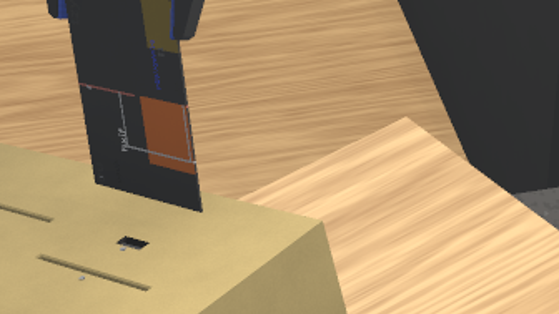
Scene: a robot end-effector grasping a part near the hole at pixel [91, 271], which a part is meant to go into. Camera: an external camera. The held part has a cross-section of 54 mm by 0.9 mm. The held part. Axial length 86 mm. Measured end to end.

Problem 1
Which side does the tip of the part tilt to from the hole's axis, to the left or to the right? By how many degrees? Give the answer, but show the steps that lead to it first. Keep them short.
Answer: Tip at (147, 197)
50 mm back along its center line: (124, 48)
If it were straight, that would be at (103, 59)
The difference has a component of 24.2 px to the right
At about 3.18 px/mm, that's 24.2 / 3.18 = 7.6 mm
Its tail end leans asin(7.6 / 50) = 9° that way, so its tip points to the left
Answer: left, 9 degrees

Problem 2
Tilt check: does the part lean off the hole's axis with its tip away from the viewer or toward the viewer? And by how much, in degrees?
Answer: toward, 6 degrees

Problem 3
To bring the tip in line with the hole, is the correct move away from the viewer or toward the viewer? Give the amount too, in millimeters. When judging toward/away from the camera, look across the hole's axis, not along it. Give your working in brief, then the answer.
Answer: Tip at (147, 197), hole at (91, 271)
Gap along the axis ≈ 5.3 mm
Pushed straight in, it lands at (151, 211)
Its miss has a component of 38.2 px away from the viewer
Scale that way ≈ 1.4 px/mm
Offset = 38.2 / 1.4 = 27.3 mm
Answer: toward, 27.3 mm

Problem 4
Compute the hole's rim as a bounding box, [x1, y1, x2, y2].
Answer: [38, 255, 148, 289]

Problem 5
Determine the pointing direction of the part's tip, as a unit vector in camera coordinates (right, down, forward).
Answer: [0.13, 0.87, 0.47]
